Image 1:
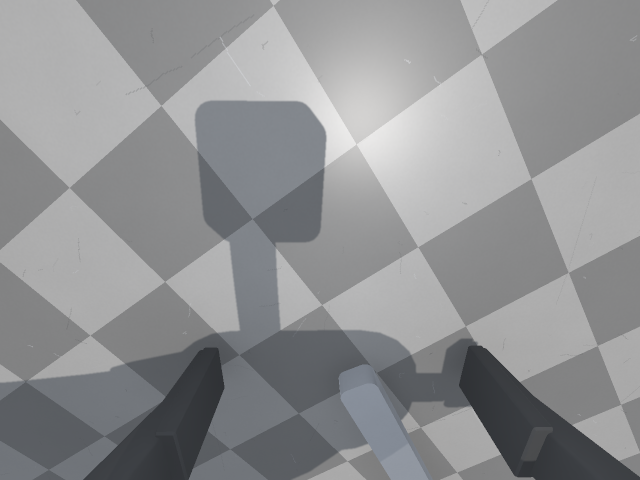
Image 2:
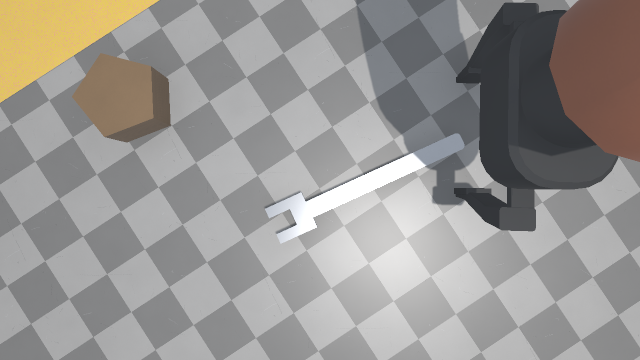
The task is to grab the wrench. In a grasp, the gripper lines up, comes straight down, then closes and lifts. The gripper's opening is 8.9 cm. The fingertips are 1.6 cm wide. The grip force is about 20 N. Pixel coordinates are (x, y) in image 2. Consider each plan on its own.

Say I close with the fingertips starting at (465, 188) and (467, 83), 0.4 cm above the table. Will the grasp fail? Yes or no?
Yes

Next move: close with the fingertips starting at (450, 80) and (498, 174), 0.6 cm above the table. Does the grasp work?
No.

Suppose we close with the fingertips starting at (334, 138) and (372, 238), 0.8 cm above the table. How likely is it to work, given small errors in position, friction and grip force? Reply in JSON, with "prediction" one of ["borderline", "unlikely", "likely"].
{"prediction": "borderline"}

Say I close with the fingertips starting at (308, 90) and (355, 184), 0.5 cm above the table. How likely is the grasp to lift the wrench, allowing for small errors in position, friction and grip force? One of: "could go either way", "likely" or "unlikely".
unlikely

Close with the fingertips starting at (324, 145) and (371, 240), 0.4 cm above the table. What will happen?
It's held firmly, and lifts cleanly.

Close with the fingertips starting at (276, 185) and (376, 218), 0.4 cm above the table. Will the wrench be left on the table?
No

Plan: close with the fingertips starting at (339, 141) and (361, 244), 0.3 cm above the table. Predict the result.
It's held firmly, and lifts cleanly.

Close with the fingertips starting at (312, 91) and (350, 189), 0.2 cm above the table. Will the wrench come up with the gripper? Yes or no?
No

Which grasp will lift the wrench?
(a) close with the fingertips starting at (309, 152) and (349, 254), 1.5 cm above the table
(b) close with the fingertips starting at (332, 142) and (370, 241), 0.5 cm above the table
(b)
